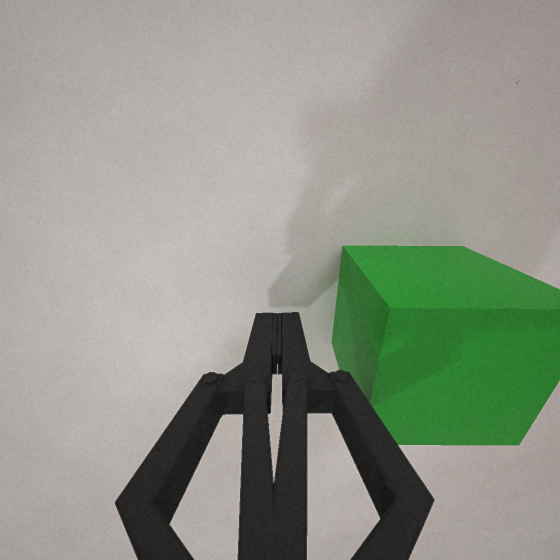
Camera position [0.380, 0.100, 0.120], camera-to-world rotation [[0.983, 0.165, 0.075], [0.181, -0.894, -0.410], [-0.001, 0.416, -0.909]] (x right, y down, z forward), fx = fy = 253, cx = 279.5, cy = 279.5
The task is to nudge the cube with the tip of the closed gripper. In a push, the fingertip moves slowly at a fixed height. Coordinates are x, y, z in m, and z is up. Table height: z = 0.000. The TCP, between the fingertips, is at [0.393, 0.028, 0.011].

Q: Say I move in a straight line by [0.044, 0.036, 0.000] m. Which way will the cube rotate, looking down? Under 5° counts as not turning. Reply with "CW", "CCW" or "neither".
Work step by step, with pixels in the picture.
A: The push goes from [277, 321] to [383, 271].
In the picture, it goes mostly right.
The center of mass is at [418, 332]. Projected to the push's height, it's at [400, 309].
The push's line passes above the center of mass.
Pushing right, above the center of mass, turns it clockwise.
Answer: CW

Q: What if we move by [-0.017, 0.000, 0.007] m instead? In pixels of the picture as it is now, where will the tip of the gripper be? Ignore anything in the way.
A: [242, 324]

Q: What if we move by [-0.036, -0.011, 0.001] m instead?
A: [205, 328]

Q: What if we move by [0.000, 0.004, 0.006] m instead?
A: [278, 322]
